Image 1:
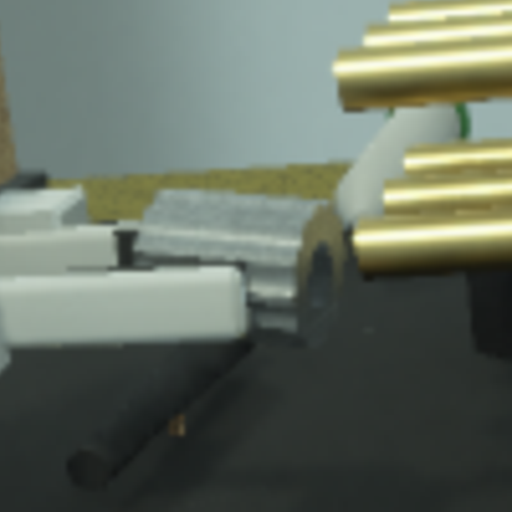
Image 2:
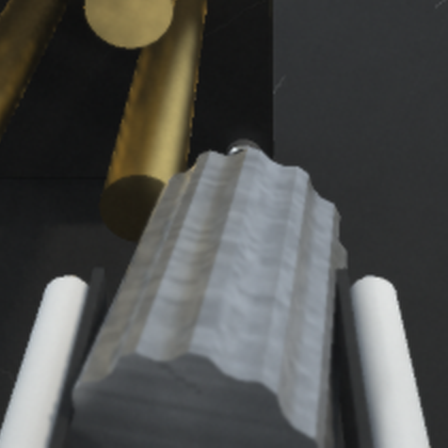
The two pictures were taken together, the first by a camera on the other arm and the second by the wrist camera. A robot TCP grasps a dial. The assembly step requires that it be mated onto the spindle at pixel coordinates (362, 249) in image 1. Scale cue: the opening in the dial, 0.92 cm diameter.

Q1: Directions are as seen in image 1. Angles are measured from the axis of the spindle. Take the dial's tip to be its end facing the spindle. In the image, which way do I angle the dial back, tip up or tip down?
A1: Tip up

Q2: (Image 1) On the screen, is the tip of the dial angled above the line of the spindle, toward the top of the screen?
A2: No

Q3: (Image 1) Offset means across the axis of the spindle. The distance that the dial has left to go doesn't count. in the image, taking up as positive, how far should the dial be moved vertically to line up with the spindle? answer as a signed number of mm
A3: +3.1 mm

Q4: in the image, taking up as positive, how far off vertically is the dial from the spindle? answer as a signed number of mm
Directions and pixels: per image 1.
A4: -3.1 mm

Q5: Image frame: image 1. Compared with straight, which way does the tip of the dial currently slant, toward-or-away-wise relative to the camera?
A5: Toward the camera

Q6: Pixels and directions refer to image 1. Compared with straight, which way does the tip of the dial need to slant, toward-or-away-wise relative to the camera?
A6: Away from the camera

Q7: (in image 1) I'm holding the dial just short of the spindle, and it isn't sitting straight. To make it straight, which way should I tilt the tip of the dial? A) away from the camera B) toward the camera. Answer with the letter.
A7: A

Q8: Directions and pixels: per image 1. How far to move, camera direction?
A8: 11.4 mm away from the camera.
